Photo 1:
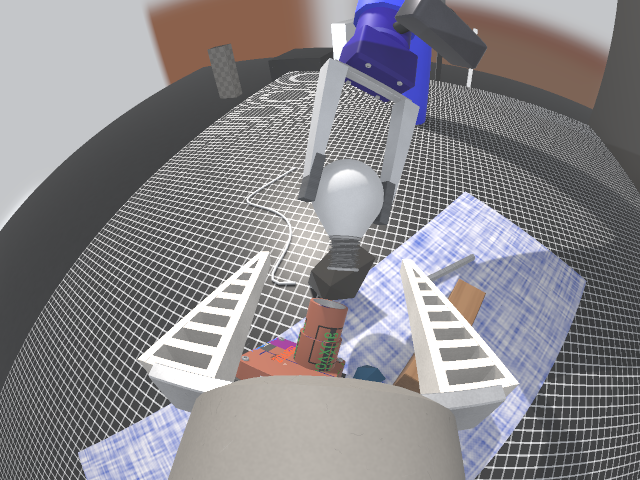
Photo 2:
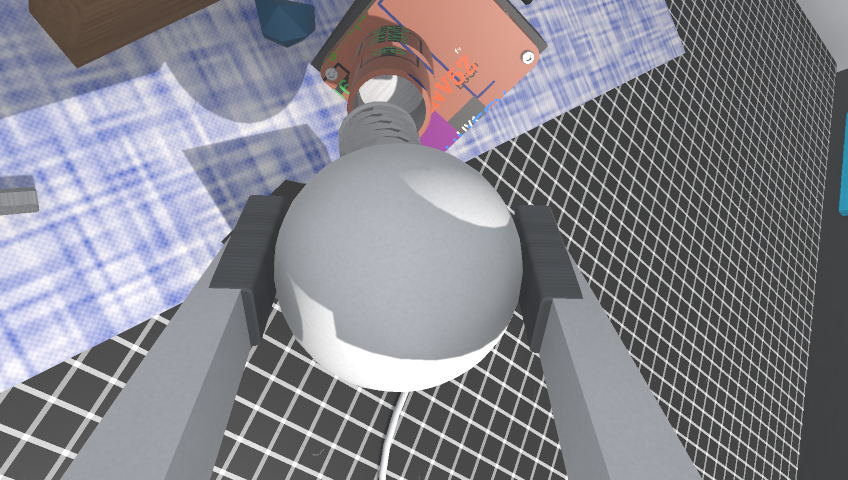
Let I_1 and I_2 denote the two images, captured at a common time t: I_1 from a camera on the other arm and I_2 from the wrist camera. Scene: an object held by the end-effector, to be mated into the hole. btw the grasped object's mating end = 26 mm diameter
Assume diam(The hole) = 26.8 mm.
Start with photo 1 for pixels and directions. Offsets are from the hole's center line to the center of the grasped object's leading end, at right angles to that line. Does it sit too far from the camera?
No.
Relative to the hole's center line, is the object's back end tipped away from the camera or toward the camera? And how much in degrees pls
2.3 deg away
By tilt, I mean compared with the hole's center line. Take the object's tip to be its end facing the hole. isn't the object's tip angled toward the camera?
yes
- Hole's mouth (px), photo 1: (329, 303)
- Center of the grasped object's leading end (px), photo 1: (342, 270)
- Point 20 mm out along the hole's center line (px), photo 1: (335, 279)
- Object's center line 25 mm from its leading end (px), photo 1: (344, 238)
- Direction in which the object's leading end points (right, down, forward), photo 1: [-0.07, 0.99, -0.10]
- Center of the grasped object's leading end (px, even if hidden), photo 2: (378, 135)
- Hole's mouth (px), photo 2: (389, 111)
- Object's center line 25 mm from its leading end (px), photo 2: (385, 181)
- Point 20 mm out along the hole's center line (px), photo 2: (387, 133)
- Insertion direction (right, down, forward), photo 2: [-0.02, -0.57, 0.82]
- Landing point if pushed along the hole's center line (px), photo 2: (382, 103)
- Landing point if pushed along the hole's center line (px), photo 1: (333, 305)
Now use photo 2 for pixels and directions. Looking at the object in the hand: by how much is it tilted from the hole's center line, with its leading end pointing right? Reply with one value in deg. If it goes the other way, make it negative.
-8.4
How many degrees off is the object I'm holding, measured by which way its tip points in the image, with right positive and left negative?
-8.4°
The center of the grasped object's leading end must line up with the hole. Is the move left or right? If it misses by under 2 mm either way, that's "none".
Right
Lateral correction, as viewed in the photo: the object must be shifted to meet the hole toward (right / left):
Right
